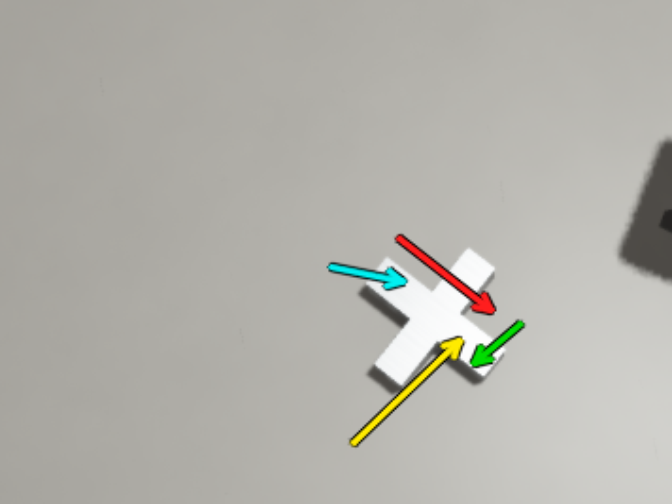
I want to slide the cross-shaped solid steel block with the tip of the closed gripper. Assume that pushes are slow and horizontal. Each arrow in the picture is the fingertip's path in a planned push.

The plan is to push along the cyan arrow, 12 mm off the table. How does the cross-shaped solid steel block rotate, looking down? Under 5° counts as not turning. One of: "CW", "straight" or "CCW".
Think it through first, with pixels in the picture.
The push goes from (331, 267) to (402, 281).
In the picture, it goes mostly right.
The center of mass is at (435, 320).
The push's line passes above the center of mass.
Pushing right, above the center of mass, turns it clockwise.
Answer: CW
